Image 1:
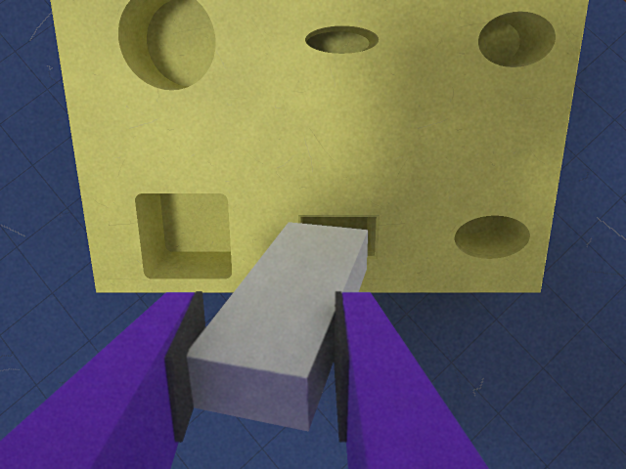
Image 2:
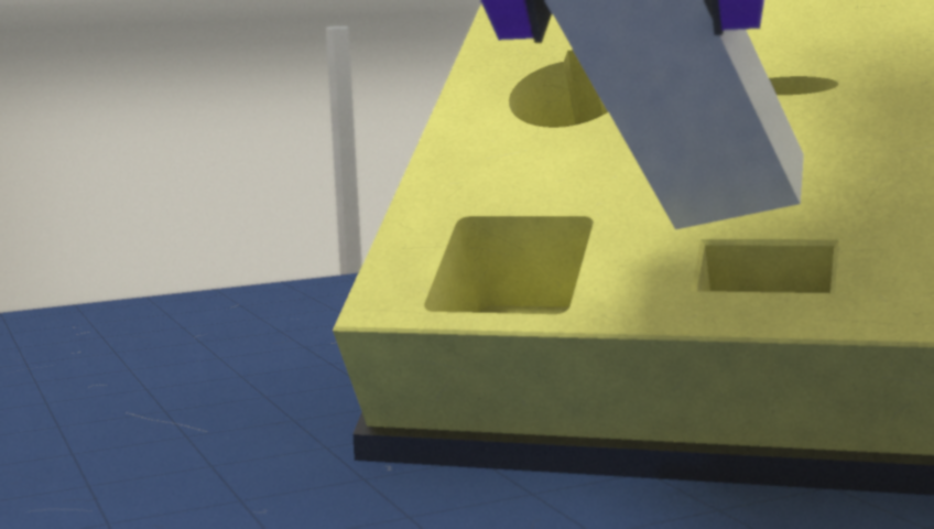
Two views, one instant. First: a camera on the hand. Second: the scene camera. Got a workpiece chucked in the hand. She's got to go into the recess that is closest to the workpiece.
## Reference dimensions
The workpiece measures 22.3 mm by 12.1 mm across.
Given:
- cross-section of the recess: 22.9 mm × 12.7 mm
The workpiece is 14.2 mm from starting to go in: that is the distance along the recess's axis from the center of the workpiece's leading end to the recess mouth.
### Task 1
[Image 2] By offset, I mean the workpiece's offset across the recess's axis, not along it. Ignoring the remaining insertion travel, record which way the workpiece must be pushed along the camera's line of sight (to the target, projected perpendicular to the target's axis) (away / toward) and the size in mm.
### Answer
Toward, 3 mm
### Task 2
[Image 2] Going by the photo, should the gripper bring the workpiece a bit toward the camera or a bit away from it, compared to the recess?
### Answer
A bit toward the camera, 3 mm.
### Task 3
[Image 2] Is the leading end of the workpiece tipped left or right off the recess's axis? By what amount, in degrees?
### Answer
16 degrees right
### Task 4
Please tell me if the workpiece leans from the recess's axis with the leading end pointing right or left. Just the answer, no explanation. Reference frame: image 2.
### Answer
Right
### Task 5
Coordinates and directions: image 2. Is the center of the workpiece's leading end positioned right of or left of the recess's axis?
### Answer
Left
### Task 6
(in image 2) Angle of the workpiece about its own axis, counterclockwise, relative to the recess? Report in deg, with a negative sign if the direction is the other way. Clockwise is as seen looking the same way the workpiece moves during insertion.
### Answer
0
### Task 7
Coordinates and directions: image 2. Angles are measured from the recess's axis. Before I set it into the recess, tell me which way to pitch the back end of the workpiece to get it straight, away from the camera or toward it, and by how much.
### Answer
Away from the camera by 4°
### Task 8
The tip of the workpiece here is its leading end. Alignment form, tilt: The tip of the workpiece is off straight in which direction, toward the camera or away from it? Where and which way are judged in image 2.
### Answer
The tip is off straight by 4° away from the camera.
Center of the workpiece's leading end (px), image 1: (327, 245)
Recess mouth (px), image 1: (338, 237)
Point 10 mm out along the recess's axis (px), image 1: (340, 248)
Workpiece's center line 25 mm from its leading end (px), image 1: (302, 292)
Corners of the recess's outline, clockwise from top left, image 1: (300, 217), (376, 217), (375, 256), (301, 256)
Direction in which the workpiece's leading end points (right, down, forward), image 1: [0.27, -0.42, 0.87]
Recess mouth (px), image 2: (765, 265)
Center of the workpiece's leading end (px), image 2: (739, 193)
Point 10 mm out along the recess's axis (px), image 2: (761, 221)
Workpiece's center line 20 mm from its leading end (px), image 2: (696, 109)
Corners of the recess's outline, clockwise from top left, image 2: (704, 241), (834, 242), (830, 290), (696, 288)
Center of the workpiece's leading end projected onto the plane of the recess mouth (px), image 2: (745, 255)
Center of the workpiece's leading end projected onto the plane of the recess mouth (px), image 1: (326, 229)
